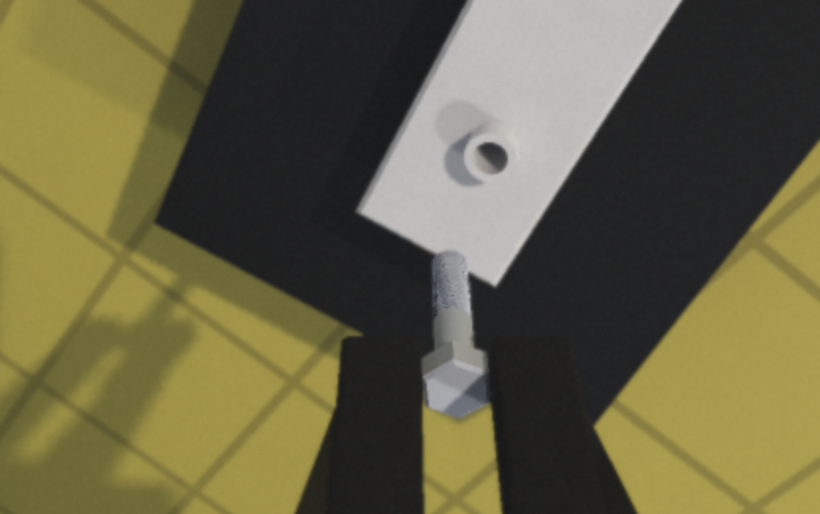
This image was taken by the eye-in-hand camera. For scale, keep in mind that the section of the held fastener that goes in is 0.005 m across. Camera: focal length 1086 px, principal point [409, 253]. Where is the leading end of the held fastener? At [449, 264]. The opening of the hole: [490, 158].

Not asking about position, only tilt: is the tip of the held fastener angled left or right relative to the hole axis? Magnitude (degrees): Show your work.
Tip at [449, 264]
20 mm back along its center line: [454, 353]
If it were straight, that would be at [419, 345]
The difference has a component of 35.5 px right
At about 8.22 px/mm, that's 35.5 / 8.22 = 4.3 mm
Its tail end leans asin(4.3 / 20) = 12° that way, so its tip points left
So: left, 12°

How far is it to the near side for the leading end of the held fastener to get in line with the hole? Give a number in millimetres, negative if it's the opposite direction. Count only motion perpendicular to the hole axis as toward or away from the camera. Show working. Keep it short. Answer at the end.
Tip at [449, 264], hole at [490, 158]
Gap along the axis ≈ 38.7 mm
Pushed straight in, it lands at [490, 150]
Its miss has a component of 7.8 px to the near side
Scale that way ≈ 5.41 px/mm
Offset = 7.8 / 5.41 = 1.4 mm
So: -1.4

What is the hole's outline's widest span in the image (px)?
35 px

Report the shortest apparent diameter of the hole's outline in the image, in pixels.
32 px

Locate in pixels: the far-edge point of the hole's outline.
[484, 173]

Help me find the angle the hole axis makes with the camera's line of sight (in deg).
26°

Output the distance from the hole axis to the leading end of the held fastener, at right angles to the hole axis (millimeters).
1.5 mm
